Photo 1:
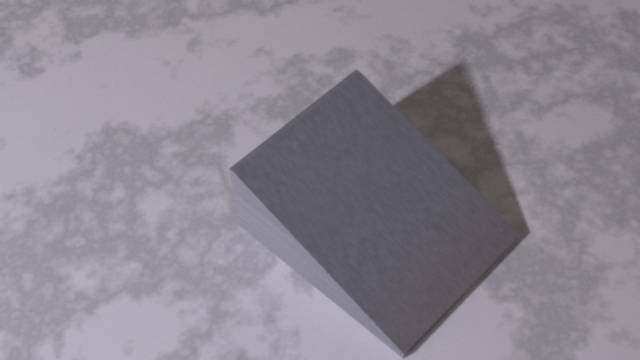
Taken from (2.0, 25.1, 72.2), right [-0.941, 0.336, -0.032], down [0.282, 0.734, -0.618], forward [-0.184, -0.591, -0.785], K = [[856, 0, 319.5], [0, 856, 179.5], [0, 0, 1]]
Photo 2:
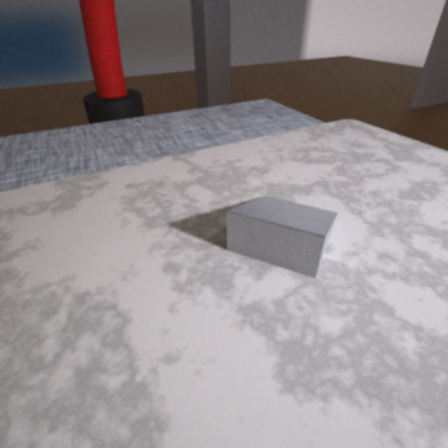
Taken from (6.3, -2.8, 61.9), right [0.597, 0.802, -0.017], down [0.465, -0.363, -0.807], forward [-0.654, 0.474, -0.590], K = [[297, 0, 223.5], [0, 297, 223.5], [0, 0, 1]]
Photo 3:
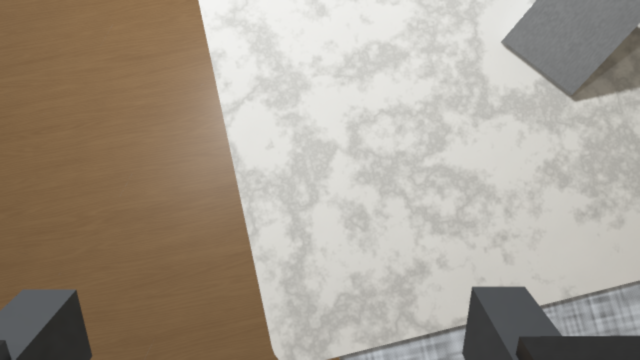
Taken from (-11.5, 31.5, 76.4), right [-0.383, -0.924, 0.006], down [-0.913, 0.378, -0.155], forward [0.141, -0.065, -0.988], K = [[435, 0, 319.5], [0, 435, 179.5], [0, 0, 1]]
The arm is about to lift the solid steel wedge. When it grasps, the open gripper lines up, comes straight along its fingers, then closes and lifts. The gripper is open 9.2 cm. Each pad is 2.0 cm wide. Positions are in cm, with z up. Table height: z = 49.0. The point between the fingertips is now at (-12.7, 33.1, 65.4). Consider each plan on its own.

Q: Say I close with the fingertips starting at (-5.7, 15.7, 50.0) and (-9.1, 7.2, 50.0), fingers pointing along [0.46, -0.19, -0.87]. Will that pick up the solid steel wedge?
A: No.

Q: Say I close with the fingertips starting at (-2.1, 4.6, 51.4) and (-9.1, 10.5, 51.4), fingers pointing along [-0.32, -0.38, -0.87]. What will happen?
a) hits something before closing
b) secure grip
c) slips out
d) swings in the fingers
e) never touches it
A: c

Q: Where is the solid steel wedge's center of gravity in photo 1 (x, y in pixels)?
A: (355, 197)

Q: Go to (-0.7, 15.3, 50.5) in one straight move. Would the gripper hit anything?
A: Yes.
